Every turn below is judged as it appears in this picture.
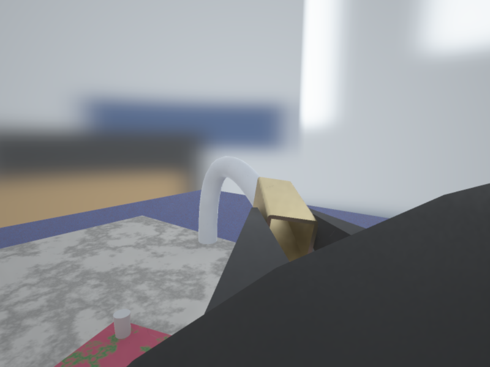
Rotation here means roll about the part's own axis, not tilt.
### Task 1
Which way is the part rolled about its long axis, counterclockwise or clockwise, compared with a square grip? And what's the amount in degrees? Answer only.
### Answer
8 degrees clockwise
